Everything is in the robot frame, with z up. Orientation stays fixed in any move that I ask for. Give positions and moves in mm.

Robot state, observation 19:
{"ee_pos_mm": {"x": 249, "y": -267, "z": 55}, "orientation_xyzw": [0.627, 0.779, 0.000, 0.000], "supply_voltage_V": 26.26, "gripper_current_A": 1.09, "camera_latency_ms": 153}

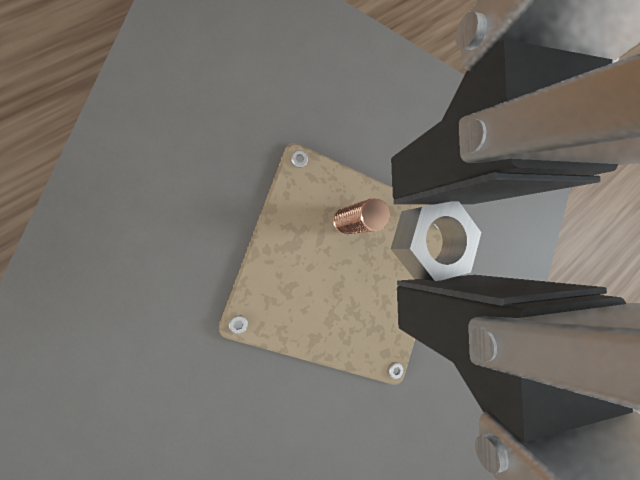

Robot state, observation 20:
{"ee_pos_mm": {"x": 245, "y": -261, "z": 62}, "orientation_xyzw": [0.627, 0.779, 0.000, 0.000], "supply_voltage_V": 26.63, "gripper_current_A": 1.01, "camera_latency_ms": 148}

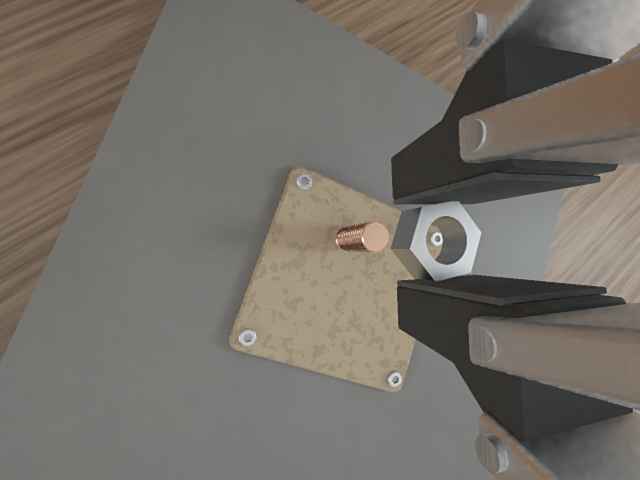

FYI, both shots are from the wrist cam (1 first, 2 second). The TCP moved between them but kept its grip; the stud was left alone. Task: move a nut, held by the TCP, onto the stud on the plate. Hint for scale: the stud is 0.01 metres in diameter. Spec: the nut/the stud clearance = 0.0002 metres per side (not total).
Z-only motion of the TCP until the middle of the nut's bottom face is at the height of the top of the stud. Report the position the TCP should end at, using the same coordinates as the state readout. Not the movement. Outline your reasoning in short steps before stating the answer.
Now at {"x": 245, "y": -261, "z": 62}
Move by {"x": 0, "y": 0, "z": -28}
x: 245 + 0 = 245
y: -261 + 0 = -261
z: 62 - 28 = 34
Answer: {"x": 245, "y": -261, "z": 34}

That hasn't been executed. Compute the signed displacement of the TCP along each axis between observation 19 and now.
{"x": -4, "y": 6, "z": 7}

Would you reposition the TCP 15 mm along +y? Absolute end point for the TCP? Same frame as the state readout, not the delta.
{"x": 245, "y": -246, "z": 62}
